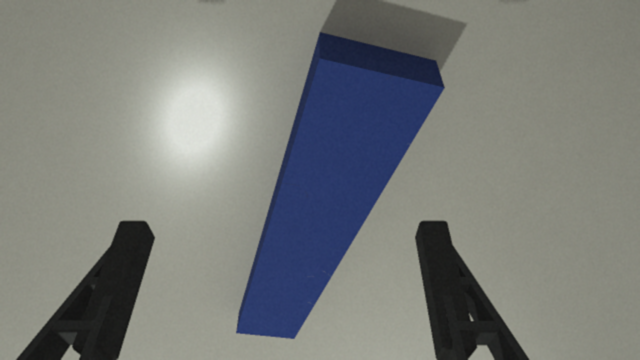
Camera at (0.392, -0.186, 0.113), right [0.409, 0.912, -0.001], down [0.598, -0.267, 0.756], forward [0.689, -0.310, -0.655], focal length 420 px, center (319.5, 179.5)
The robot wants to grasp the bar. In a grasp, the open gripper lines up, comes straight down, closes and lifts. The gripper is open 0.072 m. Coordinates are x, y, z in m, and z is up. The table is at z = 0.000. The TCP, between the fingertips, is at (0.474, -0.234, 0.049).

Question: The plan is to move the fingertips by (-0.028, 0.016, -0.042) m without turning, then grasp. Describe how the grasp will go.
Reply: A finger catches its edge, and pushes it aside.

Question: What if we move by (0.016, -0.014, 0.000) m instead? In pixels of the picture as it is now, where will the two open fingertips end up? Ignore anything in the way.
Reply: (152, 266) and (385, 266)

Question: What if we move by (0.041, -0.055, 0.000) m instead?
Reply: (110, 317) and (300, 317)
